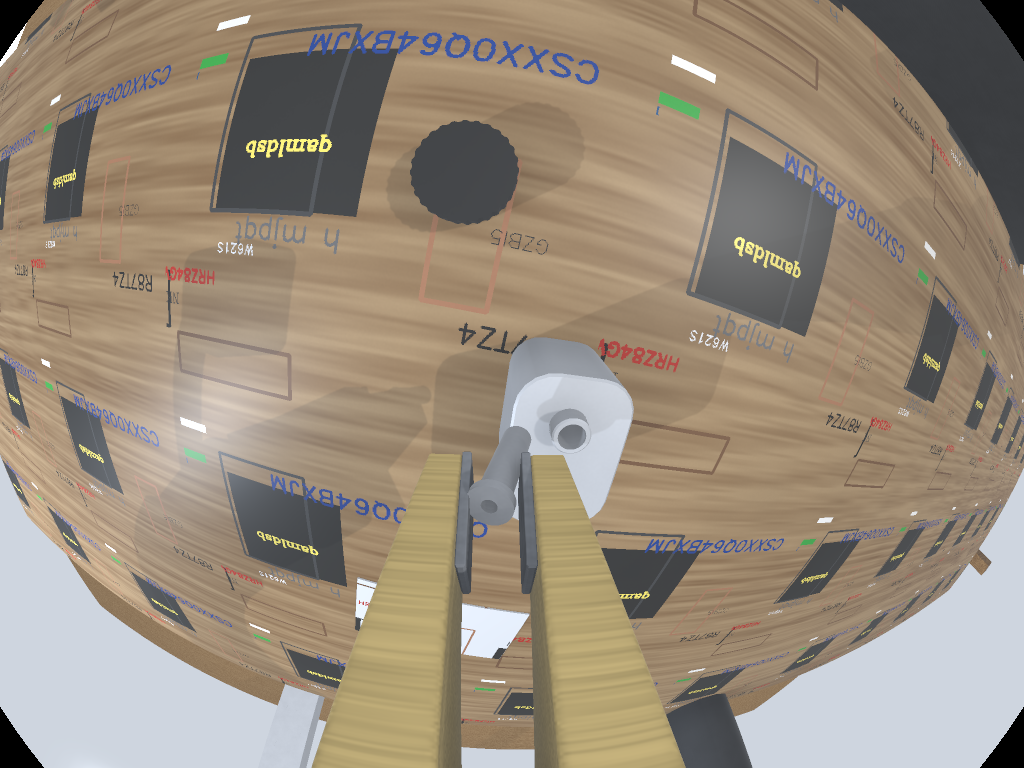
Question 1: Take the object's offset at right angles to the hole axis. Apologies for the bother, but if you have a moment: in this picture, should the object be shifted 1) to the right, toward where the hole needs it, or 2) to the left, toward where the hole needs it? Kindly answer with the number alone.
1

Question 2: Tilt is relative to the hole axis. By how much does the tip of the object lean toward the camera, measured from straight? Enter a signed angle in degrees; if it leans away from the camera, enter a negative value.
-4°

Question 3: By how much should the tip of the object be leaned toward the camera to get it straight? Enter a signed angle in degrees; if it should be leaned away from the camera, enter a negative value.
4°

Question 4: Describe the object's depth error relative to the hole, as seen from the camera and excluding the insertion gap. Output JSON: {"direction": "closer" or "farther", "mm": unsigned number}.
{"direction": "closer", "mm": 3.3}

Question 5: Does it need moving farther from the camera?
Yes.

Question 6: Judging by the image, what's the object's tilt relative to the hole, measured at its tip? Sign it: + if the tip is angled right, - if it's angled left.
13°
